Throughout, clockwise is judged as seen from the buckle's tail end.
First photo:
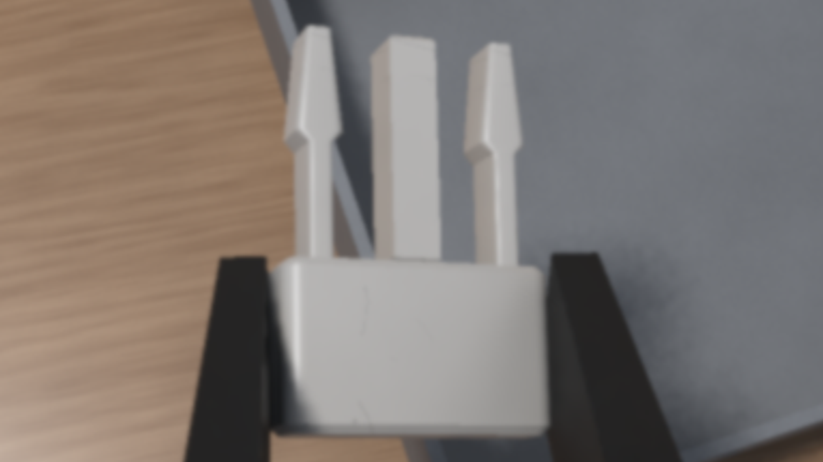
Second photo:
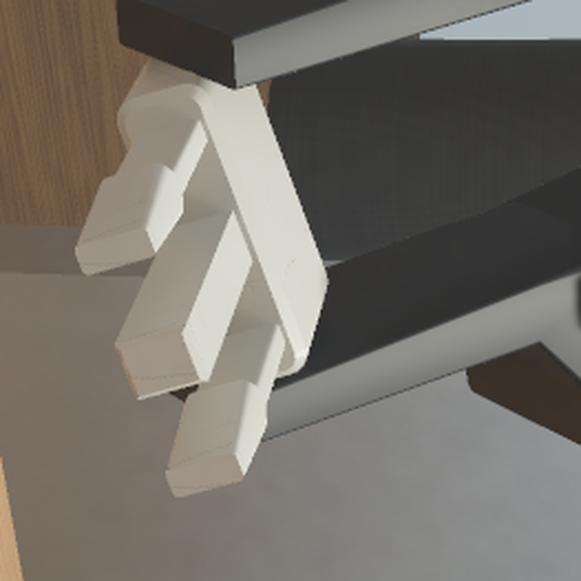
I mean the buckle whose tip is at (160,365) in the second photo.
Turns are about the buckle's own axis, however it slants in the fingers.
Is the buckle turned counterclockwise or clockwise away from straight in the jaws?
clockwise
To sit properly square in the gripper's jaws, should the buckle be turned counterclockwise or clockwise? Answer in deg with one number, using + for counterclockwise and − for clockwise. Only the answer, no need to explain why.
17
